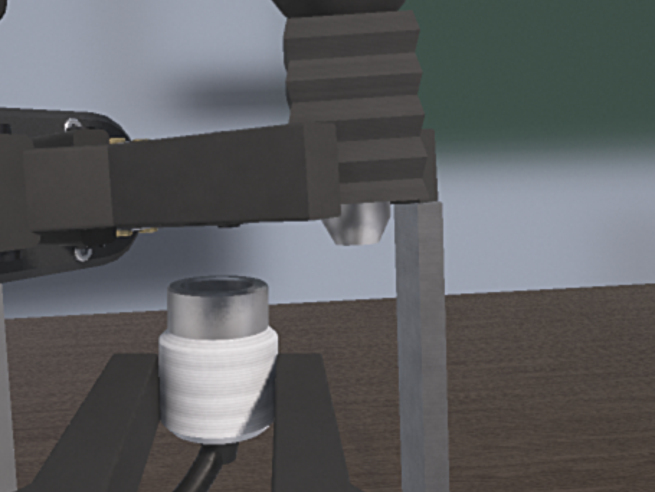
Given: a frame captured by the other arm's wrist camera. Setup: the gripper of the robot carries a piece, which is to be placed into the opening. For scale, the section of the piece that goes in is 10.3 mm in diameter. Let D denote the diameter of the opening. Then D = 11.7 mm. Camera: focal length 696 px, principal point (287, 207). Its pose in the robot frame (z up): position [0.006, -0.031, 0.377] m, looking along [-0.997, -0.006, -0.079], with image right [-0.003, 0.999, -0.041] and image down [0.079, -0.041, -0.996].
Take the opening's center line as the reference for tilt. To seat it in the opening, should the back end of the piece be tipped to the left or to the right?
right
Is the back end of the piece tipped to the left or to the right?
left
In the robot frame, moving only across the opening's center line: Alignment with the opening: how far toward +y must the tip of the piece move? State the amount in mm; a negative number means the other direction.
-21.9
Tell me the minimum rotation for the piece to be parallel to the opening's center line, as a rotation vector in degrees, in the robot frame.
[-4, 2, 0]
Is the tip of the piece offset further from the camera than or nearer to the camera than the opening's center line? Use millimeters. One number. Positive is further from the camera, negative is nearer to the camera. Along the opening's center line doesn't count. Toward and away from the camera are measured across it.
-13.2
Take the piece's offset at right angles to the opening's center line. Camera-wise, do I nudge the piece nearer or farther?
farther
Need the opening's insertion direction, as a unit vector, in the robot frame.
[0.00, -0.04, -1.00]
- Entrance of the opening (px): (217, 284)
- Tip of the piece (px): (357, 243)
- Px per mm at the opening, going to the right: 6.0
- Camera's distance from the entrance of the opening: 11.7 cm
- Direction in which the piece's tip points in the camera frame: [0.07, 1.00, 0.04]
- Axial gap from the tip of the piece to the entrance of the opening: 8.5 mm
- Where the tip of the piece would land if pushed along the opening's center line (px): (357, 300)
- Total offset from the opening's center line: 25.5 mm
